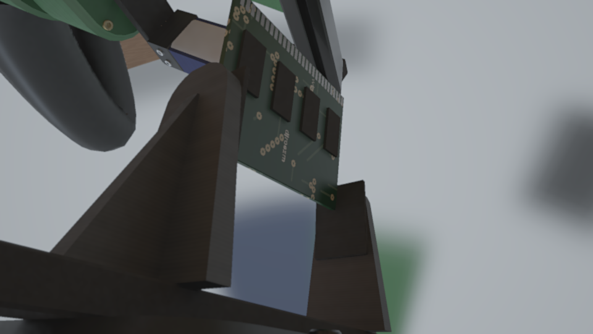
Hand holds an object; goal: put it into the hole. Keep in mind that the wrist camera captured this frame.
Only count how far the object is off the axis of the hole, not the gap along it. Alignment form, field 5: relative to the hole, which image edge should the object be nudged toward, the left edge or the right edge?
Right edge
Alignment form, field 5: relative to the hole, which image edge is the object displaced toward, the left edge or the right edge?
Left edge
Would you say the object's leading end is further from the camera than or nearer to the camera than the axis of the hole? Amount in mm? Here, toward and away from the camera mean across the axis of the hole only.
nearer, 0.7 mm
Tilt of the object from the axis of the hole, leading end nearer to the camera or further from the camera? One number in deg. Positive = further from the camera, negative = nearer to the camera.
-8
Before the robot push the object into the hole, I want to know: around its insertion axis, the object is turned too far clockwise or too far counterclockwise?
Too far counterclockwise
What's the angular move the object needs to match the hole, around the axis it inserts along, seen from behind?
18 degrees clockwise
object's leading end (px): [299, 53]
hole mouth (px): [310, 35]
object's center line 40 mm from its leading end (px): [284, 178]
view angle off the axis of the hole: 43 degrees
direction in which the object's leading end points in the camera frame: [0.11, -0.94, 0.32]
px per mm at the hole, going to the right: 3.1
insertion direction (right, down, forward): [0.10, -0.88, 0.46]
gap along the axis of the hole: 9.1 mm
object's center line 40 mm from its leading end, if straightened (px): [285, 169]
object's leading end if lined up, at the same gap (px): [308, 56]
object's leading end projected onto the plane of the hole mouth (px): [302, 32]
